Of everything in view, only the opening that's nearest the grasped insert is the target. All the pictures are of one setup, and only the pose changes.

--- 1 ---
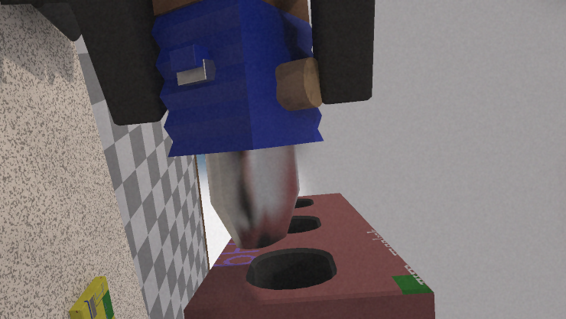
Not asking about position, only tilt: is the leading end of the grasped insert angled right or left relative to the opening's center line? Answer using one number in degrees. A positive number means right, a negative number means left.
0

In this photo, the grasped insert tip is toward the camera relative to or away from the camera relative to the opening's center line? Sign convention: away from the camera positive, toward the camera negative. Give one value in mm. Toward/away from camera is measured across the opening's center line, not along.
-0.7

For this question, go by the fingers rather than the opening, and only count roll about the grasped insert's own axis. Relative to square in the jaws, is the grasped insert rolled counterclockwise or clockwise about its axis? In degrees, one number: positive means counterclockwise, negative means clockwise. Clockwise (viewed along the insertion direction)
-28

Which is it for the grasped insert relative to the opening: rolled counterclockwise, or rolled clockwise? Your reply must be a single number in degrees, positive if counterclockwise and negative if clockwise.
-28
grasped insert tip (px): [262, 240]
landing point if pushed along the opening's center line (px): [265, 269]

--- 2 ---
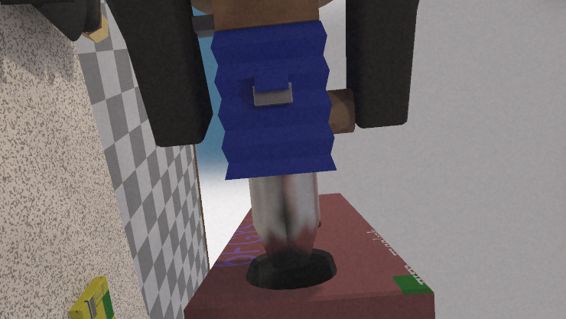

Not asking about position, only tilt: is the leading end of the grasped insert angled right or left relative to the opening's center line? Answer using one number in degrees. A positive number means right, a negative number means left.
0

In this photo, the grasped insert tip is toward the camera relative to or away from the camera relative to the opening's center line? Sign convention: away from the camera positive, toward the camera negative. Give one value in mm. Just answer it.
0.0

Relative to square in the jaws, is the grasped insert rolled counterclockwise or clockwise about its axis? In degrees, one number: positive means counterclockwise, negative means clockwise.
0

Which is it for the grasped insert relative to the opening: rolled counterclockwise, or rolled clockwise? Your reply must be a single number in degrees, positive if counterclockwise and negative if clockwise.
0
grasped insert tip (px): [290, 259]
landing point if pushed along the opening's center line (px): [291, 265]

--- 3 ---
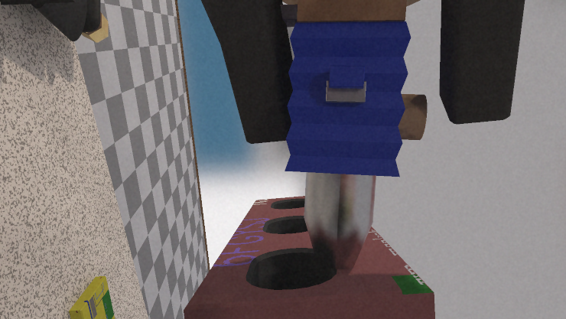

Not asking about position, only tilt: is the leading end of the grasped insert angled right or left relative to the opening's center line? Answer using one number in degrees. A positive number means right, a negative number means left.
-7

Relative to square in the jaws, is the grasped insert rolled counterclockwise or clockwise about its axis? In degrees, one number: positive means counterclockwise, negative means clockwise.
+6

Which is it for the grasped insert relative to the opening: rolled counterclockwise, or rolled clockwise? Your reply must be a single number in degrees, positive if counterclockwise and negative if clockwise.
-7
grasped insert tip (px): [335, 259]
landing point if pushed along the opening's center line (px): [335, 262]

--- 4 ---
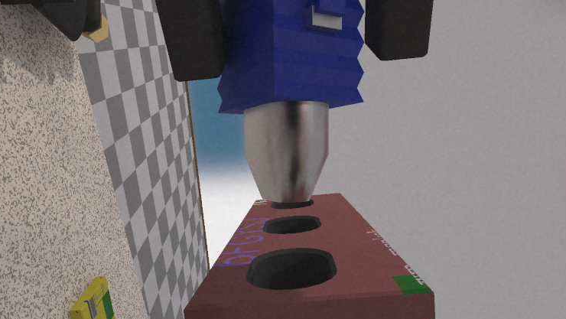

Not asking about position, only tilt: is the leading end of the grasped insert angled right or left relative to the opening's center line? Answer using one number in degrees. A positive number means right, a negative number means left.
-4

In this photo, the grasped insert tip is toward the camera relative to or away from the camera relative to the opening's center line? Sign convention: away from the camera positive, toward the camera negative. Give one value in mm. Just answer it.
+1.9

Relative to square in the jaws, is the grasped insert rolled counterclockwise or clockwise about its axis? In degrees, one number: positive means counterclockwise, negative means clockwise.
+31

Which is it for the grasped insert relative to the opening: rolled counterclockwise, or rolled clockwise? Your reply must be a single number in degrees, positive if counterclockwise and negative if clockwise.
+31
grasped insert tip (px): [285, 199]
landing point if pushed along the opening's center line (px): [290, 262]
